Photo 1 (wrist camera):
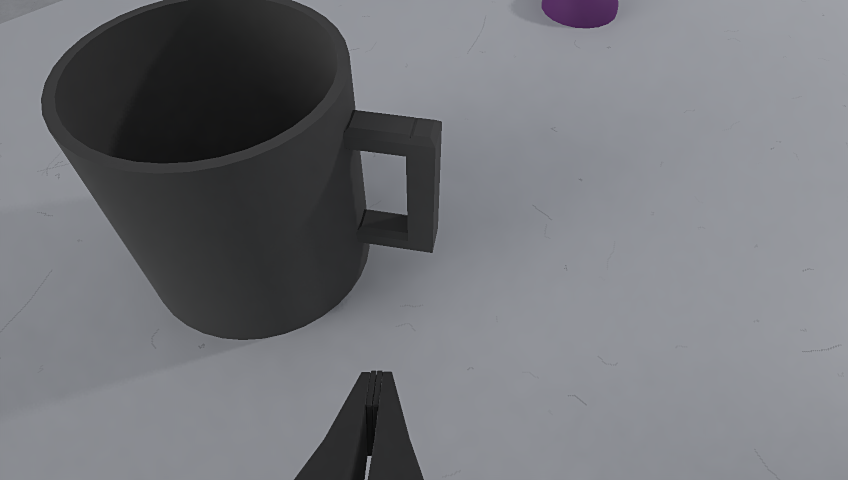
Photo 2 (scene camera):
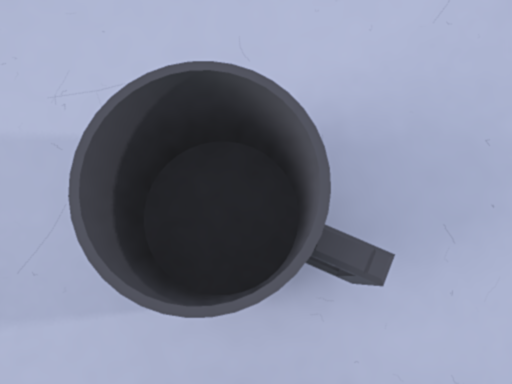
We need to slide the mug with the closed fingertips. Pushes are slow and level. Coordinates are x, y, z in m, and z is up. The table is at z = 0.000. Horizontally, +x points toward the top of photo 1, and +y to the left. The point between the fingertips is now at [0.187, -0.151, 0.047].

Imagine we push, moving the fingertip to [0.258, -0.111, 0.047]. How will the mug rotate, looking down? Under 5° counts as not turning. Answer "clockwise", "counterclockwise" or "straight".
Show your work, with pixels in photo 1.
The push goes from [377, 393] to [267, 189].
In photo 1, it goes mostly up.
The center of mass is at [258, 187]. Projected to the push's height, it's at [250, 163].
The push's line passes through the center of mass.
Pushing up, through the center of mass, slides it with almost no turn.
Answer: straight

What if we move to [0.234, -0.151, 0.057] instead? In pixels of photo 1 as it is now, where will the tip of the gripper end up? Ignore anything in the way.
[383, 227]
